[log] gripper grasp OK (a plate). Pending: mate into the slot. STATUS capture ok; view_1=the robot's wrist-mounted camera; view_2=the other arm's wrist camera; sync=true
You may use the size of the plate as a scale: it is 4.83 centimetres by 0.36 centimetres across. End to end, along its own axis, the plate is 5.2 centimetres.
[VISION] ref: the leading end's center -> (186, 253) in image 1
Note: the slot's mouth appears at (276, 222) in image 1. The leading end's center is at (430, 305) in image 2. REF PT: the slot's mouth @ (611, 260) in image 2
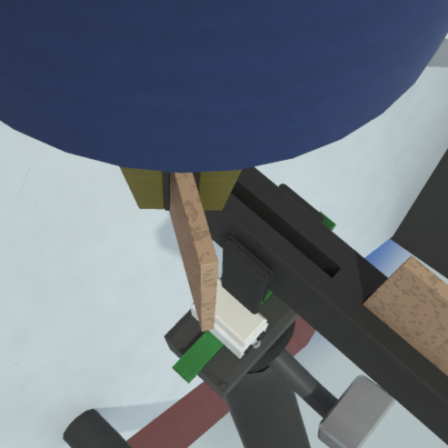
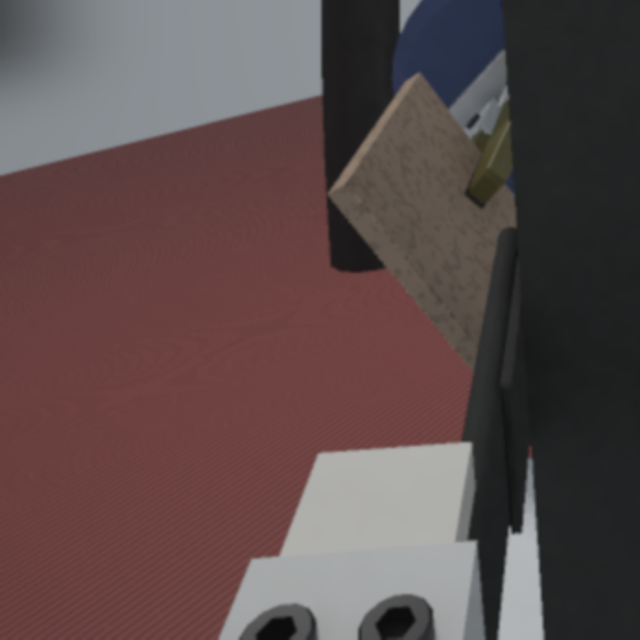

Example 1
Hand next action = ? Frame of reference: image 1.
Turn the plate 32.0° counterclockwise, as seen from its tail end. Move the plate 25.0 mm right and 19.4 mm to the far side. Then push it straight in.
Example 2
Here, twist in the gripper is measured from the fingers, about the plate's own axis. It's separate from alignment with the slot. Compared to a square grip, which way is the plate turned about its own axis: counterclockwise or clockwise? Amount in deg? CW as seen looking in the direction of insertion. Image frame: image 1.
14.4° counterclockwise
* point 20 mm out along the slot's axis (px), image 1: (288, 190)
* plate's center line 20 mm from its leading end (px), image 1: (184, 224)
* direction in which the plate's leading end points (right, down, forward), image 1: [-0.03, 0.29, 0.96]
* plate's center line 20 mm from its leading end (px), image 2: (453, 242)
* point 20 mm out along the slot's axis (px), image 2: (619, 197)
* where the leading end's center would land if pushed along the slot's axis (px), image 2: (420, 329)
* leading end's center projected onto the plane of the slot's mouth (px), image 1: (186, 261)
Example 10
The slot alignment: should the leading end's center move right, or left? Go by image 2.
right
